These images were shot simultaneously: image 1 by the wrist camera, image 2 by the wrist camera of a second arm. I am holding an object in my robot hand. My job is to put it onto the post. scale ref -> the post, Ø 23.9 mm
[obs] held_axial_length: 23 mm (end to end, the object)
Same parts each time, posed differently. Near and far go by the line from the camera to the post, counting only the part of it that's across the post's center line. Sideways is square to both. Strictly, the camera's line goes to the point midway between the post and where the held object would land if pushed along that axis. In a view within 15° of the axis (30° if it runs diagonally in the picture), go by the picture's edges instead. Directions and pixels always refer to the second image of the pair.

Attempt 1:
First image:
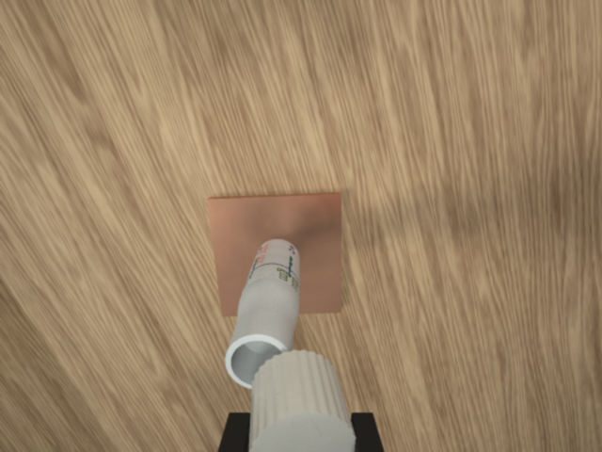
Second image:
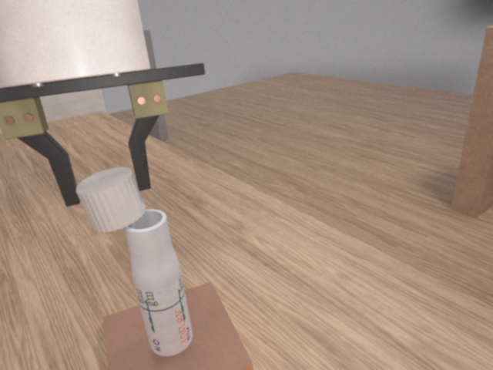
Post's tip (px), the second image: (144, 219)
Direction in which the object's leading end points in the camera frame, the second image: [0.19, 0.87, 0.45]

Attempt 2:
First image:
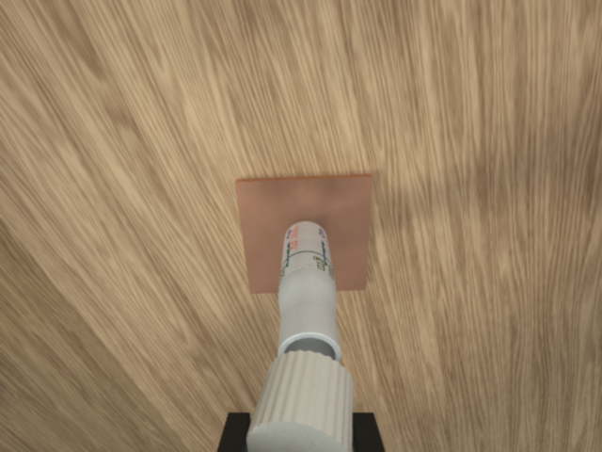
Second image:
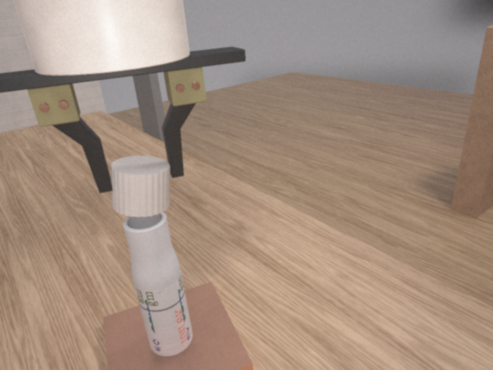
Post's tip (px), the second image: (144, 219)
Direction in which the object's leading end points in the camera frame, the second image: [-0.09, 0.92, 0.38]

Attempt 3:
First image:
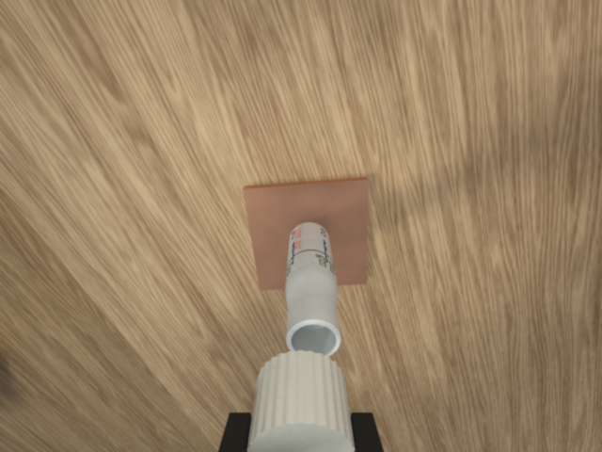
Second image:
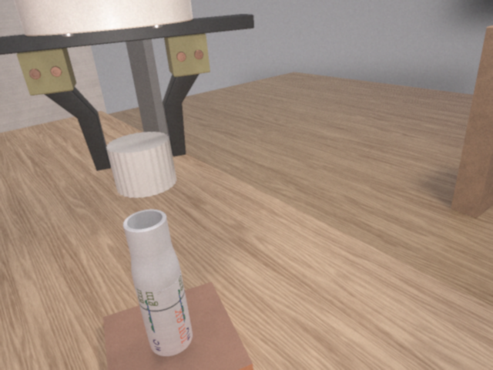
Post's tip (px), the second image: (144, 219)
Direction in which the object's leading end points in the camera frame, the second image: [0.08, 0.89, 0.44]

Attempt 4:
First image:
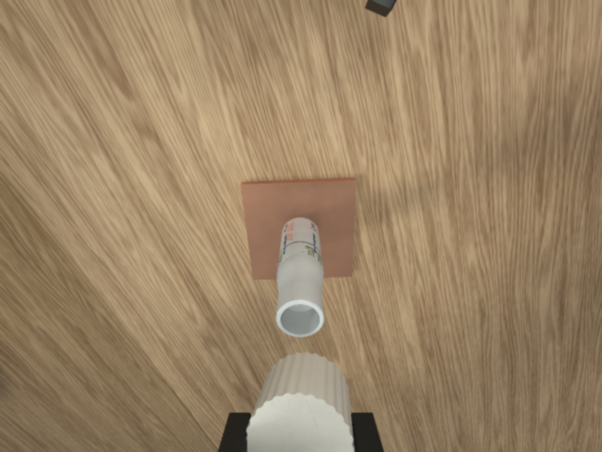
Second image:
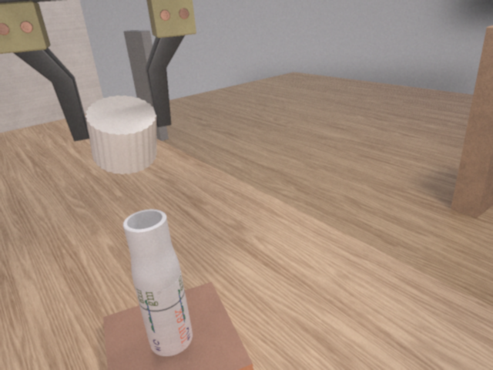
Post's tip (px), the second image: (144, 219)
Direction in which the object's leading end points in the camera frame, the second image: [-0.16, 0.70, 0.69]

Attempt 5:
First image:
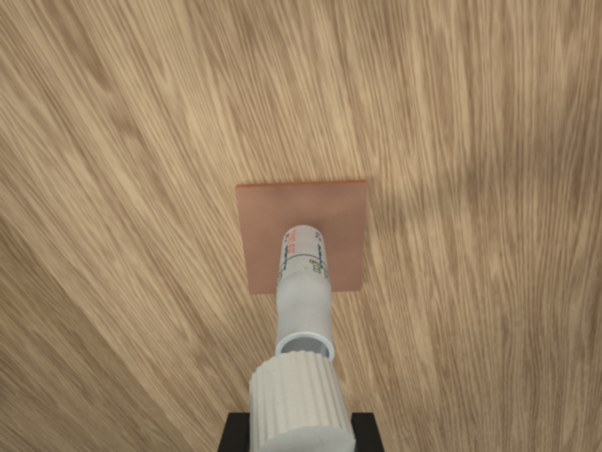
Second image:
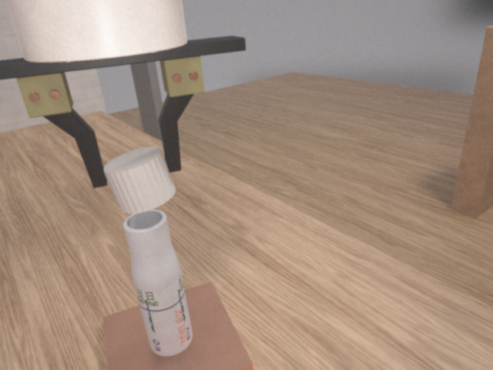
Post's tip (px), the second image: (144, 219)
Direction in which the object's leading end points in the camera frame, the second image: [0.24, 0.87, 0.44]

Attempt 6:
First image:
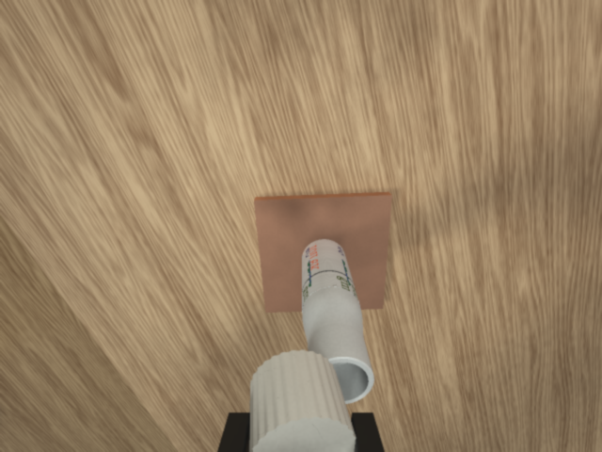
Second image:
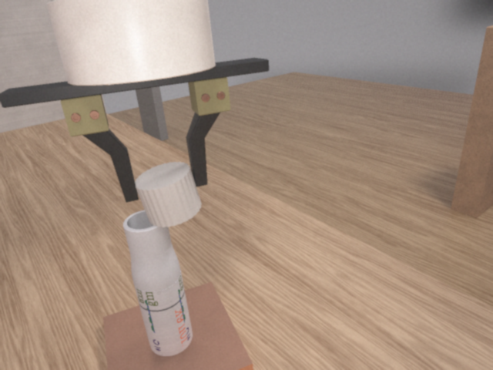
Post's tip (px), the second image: (144, 219)
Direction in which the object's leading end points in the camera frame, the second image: [0.21, 0.85, 0.48]
